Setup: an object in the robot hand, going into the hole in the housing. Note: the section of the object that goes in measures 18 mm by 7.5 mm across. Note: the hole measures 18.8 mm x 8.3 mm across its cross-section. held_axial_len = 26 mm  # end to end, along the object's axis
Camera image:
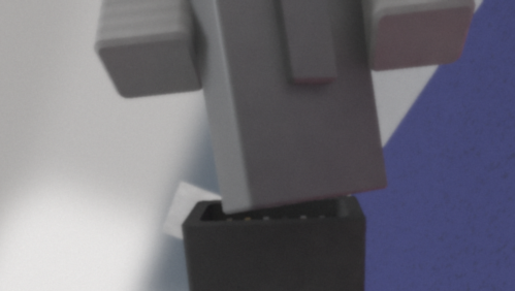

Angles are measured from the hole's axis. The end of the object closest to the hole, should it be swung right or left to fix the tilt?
It should be swung left.

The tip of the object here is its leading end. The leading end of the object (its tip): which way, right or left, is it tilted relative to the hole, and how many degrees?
Right, 7°

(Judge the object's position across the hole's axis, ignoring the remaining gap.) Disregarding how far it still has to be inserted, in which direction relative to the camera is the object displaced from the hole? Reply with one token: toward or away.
toward

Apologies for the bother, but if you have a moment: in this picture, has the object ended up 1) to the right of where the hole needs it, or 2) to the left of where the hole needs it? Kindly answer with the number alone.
1

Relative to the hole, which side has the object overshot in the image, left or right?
Right

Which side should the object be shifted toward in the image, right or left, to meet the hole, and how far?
Left, 4.1 mm

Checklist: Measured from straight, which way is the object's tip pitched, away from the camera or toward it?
The tip is pitched 16° toward the camera.

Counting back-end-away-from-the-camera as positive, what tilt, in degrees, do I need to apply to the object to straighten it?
-16 degrees
